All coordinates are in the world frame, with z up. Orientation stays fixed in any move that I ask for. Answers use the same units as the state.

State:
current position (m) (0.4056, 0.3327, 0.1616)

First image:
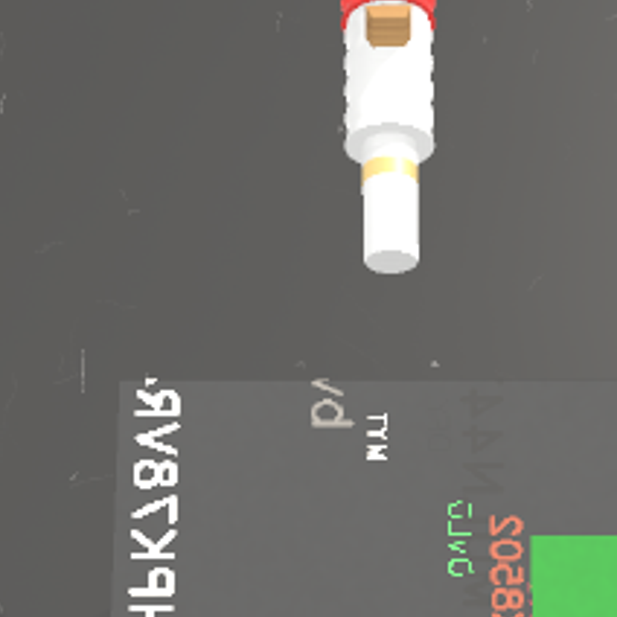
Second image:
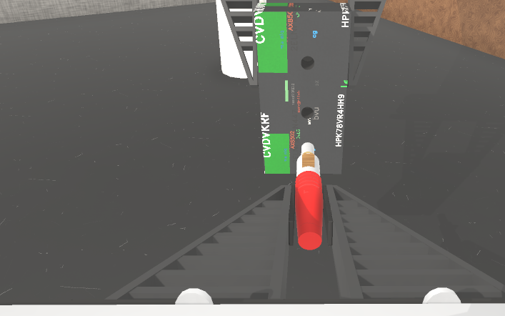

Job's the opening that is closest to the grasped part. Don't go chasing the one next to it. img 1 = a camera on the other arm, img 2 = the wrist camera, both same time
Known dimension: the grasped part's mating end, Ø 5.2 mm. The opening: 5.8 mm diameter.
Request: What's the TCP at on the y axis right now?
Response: 0.3327 m
